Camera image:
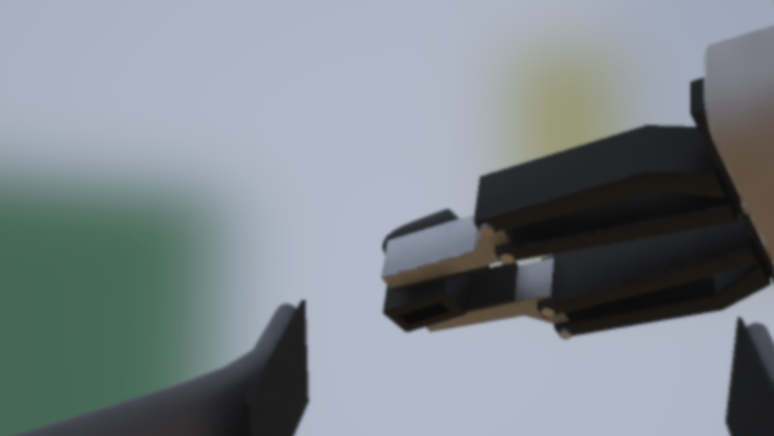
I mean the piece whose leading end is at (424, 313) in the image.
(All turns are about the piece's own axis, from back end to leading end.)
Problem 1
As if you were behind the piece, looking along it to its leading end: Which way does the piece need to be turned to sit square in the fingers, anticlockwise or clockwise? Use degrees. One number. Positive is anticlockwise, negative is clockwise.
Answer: 6
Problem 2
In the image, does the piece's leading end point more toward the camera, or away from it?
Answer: Toward
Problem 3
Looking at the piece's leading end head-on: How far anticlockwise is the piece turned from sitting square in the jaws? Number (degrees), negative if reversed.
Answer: 6
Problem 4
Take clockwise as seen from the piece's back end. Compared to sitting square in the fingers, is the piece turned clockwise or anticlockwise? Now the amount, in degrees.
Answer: 6 degrees clockwise
